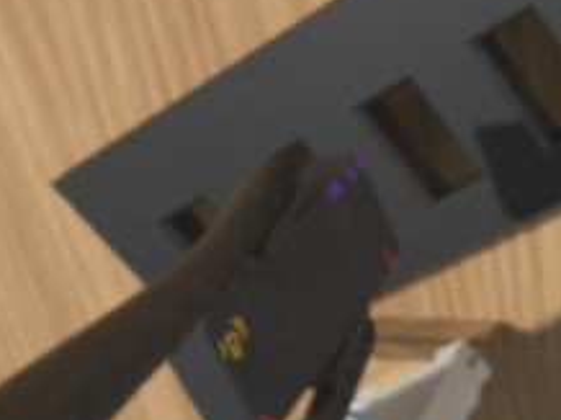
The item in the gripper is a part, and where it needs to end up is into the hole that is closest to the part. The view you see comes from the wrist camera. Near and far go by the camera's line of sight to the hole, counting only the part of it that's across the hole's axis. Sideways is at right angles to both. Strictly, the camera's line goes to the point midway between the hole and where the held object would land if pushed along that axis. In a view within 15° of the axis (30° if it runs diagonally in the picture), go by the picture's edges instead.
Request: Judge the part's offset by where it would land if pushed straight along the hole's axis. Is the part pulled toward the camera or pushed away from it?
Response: pulled
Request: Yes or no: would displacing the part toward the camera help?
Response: No
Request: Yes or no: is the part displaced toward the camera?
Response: Yes
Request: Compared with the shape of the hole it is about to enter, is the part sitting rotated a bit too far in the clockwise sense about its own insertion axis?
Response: Yes
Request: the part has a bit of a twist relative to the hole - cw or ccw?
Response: cw
